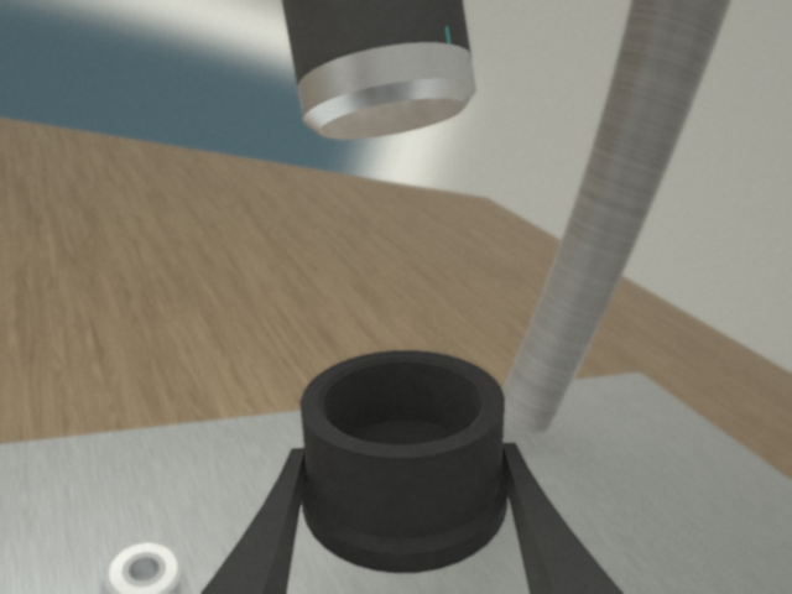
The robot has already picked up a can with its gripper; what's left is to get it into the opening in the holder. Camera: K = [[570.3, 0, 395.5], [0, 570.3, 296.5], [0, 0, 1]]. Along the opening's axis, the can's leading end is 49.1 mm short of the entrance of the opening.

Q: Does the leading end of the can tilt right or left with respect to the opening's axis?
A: Right
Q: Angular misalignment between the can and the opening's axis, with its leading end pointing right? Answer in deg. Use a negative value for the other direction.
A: 8
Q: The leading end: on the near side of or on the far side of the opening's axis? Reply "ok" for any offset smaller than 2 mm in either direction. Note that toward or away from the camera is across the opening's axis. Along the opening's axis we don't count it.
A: ok
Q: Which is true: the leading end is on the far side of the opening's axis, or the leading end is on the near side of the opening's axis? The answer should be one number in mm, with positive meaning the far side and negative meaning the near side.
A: -0.2
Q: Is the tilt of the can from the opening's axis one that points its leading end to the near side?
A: Yes
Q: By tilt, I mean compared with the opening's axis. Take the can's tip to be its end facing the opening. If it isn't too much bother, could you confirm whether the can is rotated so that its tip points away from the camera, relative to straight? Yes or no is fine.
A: No
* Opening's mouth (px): [402, 394]
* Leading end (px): [392, 120]
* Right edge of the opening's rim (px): [481, 392]
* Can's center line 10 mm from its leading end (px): [381, 55]
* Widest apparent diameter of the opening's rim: 159 px
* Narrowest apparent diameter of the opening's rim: 83 px
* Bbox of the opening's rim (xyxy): [322, 358, 481, 441]
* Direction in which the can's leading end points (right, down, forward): [0.17, 0.98, 0.09]
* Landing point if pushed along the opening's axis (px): [398, 395]
